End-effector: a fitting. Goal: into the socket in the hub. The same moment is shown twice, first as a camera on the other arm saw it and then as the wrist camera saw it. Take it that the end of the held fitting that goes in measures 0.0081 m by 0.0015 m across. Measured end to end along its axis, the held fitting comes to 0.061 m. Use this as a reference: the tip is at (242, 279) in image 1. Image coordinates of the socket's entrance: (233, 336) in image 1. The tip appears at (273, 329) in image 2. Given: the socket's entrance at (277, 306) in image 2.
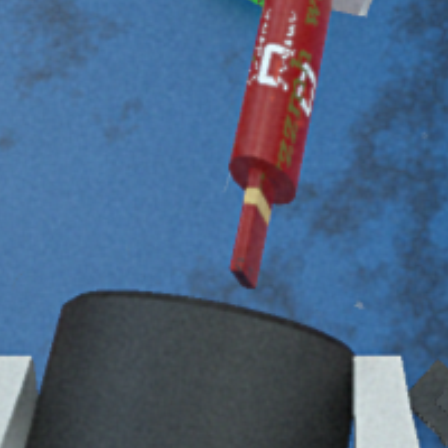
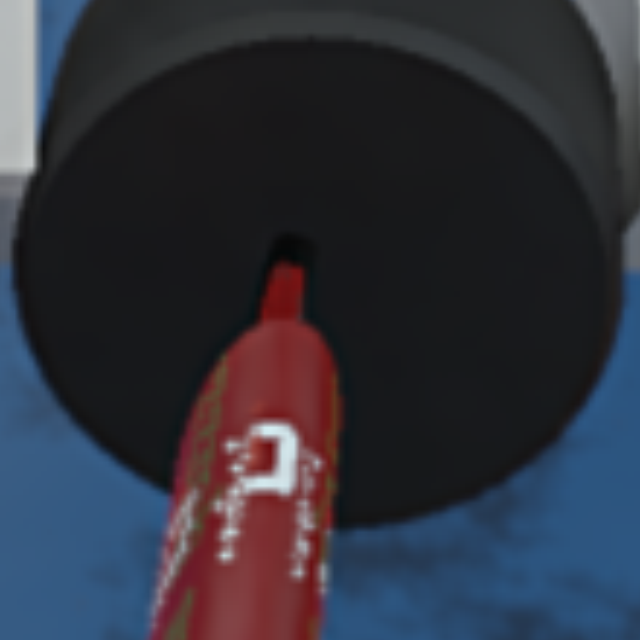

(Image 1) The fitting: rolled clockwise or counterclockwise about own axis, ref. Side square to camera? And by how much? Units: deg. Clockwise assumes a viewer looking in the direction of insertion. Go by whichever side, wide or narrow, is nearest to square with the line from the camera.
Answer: Clockwise, 14 degrees
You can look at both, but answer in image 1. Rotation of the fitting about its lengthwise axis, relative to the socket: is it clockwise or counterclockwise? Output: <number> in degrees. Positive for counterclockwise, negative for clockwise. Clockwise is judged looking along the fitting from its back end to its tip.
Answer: 1
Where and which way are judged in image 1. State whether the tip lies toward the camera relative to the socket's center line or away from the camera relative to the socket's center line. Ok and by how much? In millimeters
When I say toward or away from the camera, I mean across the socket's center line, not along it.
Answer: Toward, 2.3 mm
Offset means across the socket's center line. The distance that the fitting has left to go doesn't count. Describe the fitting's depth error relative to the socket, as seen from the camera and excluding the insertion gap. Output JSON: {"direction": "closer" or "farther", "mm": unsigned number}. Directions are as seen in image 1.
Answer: {"direction": "closer", "mm": 2.3}
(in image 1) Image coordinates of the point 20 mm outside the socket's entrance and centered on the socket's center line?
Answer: (268, 160)
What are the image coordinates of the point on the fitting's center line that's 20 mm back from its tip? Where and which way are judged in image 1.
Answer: (277, 107)
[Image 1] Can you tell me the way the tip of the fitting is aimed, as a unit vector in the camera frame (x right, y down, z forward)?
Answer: [-0.17, 0.88, -0.44]
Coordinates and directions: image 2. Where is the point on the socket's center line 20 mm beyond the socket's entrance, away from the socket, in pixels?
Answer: (248, 544)
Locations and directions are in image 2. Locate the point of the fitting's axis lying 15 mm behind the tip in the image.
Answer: (250, 511)
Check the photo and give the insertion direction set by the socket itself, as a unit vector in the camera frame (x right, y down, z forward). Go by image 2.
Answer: [-0.01, -0.42, 0.91]
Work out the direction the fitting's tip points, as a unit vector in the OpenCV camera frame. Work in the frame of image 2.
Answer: [-0.01, -0.42, 0.91]
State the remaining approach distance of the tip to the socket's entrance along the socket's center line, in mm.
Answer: 5.6 mm
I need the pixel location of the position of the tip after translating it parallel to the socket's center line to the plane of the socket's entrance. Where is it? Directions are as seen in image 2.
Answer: (280, 268)
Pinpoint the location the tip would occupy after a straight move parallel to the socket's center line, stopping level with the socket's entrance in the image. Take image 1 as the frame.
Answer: (232, 332)
